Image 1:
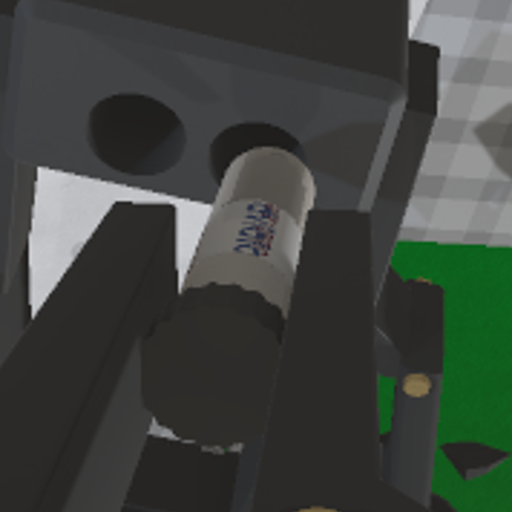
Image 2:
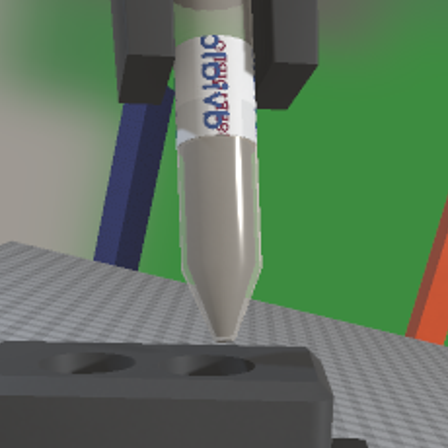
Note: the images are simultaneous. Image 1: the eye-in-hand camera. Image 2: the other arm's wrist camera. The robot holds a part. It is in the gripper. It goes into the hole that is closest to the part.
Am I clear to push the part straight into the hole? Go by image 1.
Not yet. Swing the part's rear end 2° right and 17° farther from the camera, pivoting on its leading end. Move the part 2.6 mm left and 3.1 mm farther from the camera. Then slide it straight in.
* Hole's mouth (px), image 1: [257, 163]
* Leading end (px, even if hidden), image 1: [276, 162]
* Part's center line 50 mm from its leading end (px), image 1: [227, 335]
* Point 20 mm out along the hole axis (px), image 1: [239, 258]
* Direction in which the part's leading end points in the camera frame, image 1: [0.04, -0.32, 0.95]
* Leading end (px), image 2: [224, 341]
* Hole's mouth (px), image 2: [206, 365]
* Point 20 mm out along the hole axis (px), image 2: [207, 224]
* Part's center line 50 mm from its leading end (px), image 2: [211, 9]
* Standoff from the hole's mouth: 2.9 mm
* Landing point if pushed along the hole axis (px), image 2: [224, 360]
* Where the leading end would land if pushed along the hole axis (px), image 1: [278, 149]

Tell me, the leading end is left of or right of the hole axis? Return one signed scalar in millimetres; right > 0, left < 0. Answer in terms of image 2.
2.5

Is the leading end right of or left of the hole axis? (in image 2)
Right
